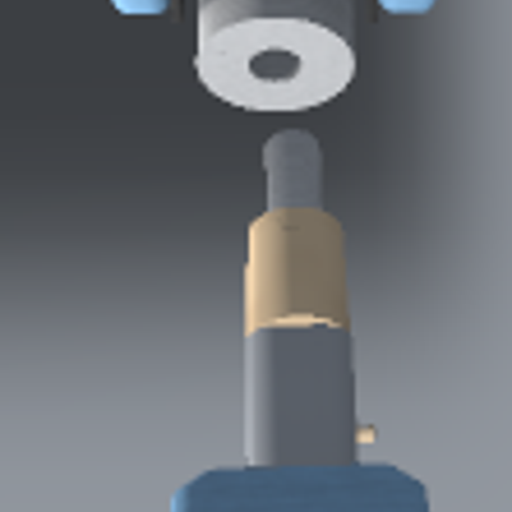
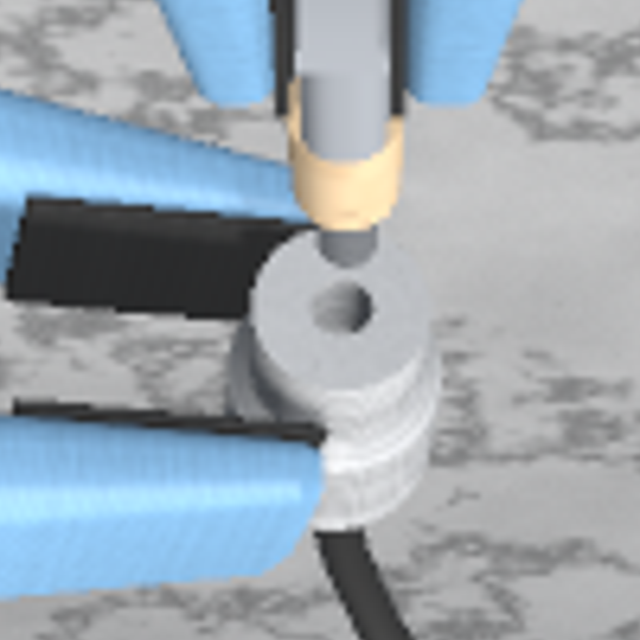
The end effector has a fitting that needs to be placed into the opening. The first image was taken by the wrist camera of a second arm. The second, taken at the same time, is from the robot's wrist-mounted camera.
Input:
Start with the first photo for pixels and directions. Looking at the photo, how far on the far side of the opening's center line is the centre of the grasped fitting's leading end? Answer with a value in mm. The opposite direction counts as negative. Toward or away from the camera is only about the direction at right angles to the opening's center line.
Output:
0.0
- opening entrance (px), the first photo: (275, 65)
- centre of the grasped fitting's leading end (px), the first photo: (292, 145)
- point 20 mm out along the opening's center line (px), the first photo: (274, 287)
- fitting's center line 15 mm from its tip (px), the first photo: (298, 311)
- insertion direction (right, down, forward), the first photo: [-0.01, -0.80, 0.61]
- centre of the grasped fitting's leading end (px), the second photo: (347, 242)
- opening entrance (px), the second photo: (341, 307)
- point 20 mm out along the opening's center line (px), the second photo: (355, 174)
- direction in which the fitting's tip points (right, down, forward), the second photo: [0.01, 0.50, 0.87]
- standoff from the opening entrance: 7.5 mm
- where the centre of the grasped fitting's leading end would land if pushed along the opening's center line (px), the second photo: (342, 289)
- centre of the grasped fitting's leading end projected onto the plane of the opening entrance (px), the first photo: (292, 65)
